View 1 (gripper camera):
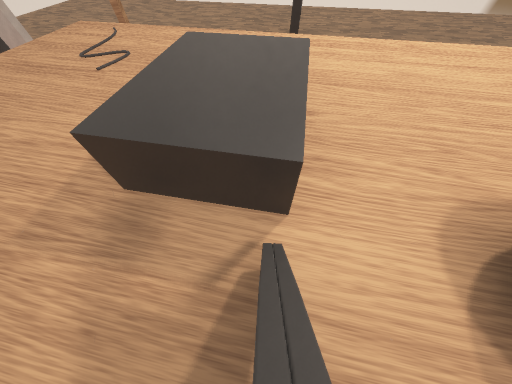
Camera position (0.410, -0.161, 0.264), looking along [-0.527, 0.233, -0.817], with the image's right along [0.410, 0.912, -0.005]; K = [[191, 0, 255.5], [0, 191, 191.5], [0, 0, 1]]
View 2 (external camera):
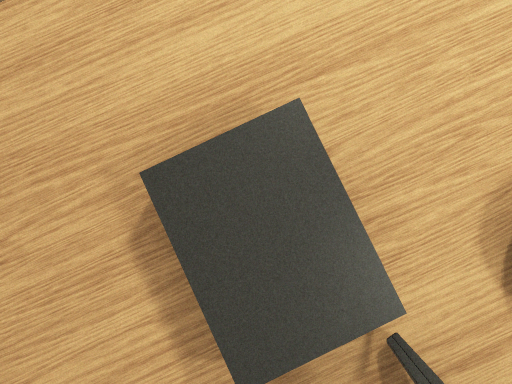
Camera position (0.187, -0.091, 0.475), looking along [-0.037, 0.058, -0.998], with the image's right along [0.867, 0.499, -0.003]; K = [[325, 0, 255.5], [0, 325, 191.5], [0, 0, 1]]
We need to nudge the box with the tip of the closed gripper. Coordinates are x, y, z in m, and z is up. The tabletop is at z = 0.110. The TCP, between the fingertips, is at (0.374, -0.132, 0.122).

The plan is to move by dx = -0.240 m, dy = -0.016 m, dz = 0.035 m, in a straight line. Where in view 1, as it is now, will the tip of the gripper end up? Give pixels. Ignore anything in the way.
(173, 70)

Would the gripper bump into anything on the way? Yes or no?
Yes

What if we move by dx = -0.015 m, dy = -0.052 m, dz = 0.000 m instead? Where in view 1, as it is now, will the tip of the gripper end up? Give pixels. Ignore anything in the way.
(198, 262)

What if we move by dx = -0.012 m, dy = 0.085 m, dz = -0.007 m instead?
(348, 204)

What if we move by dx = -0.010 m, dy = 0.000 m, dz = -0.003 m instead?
(266, 241)

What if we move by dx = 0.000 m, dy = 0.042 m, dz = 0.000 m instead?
(318, 230)

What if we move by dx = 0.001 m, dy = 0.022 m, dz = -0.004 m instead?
(297, 243)

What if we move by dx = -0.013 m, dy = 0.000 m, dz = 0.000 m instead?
(264, 236)
